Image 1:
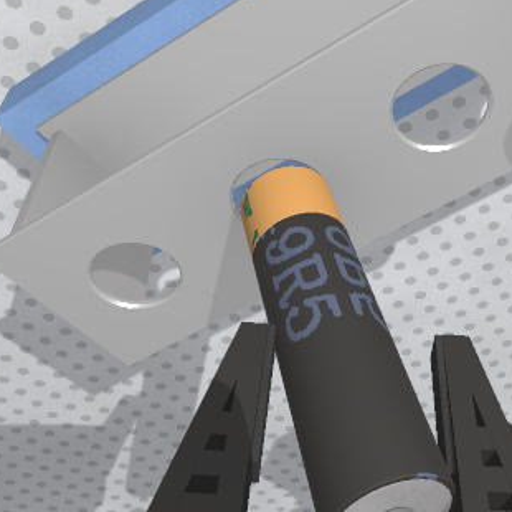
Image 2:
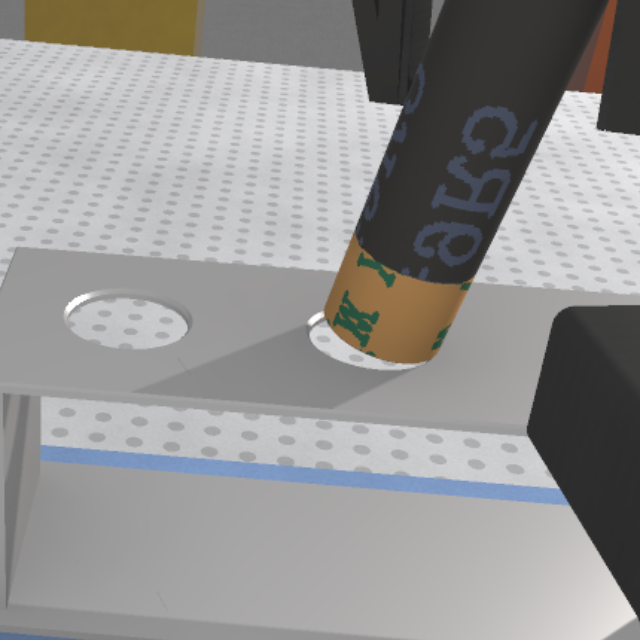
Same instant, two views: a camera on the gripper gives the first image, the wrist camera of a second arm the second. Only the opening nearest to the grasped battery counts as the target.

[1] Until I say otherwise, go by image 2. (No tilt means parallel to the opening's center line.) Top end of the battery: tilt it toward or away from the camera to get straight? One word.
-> away

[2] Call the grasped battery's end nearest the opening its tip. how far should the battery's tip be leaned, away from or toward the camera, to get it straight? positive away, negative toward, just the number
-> -3°

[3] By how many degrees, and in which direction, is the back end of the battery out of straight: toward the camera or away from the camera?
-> 3°, toward the camera

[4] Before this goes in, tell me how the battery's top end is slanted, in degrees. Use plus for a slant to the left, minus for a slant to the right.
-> -11°

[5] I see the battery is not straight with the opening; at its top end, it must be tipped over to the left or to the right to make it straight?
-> It must be tipped to the left.

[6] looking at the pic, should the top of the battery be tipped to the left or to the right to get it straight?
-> left

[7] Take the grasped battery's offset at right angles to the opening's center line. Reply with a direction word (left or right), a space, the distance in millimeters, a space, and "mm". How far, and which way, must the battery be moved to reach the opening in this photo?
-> left 1.2 mm
